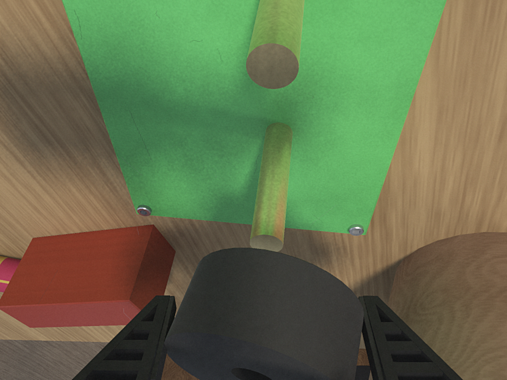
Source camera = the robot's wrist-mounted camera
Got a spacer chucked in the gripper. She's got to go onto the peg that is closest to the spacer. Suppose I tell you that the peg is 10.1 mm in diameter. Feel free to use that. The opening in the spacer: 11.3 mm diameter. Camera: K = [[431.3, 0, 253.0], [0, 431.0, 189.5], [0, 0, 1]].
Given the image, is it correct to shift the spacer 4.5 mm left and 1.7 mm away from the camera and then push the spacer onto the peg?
No. Tilt the spacer's back end 10° right, pivoting on its leading end. Then make that move, and guide it straight on.
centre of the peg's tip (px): (266, 244)
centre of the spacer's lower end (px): (276, 296)
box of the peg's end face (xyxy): [249, 234, 283, 253]
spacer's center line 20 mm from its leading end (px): (255, 370)
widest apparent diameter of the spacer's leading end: 173 px
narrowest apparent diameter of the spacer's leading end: 76 px
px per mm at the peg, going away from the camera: 1.8
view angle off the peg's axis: 57°
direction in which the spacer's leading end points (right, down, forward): [0.29, -0.74, 0.61]
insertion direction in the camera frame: [0.12, -0.76, 0.64]
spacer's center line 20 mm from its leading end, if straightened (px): (270, 373)
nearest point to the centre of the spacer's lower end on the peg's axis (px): (260, 297)
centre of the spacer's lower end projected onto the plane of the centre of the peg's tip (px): (281, 242)
